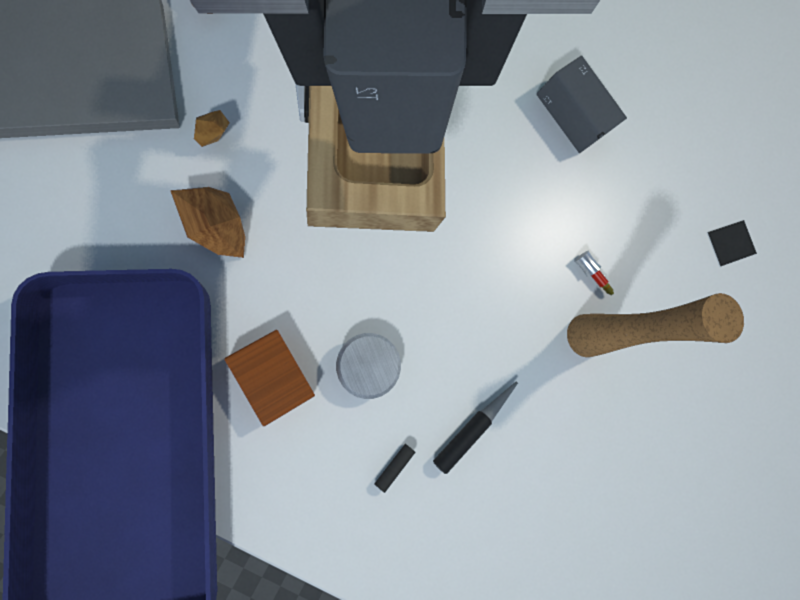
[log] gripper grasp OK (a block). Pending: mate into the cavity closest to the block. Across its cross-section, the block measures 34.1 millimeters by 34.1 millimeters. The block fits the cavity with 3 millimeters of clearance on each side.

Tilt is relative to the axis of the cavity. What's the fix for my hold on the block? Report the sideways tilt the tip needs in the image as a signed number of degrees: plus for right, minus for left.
-6°

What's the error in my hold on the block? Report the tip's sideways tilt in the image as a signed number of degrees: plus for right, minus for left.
6°

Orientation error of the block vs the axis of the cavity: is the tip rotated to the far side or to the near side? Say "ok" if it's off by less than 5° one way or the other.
far side

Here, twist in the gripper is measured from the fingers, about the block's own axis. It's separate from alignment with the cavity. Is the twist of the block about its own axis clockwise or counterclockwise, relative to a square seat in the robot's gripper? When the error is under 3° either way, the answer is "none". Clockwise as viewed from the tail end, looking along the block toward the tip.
none

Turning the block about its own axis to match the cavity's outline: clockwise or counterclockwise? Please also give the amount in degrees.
0°

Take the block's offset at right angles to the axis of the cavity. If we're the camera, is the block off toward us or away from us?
toward us

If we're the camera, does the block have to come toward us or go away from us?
away from us
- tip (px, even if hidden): (395, 107)
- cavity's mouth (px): (384, 136)
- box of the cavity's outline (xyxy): [336, 89, 430, 183]
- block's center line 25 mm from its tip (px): (395, 76)
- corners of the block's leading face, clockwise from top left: (350, 61), (441, 62), (440, 152), (350, 151)
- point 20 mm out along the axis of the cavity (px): (390, 113)
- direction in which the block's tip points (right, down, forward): [-0.01, 0.01, 1.00]
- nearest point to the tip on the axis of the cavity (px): (395, 94)
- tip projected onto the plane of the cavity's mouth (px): (384, 147)
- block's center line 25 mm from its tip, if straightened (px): (407, 65)
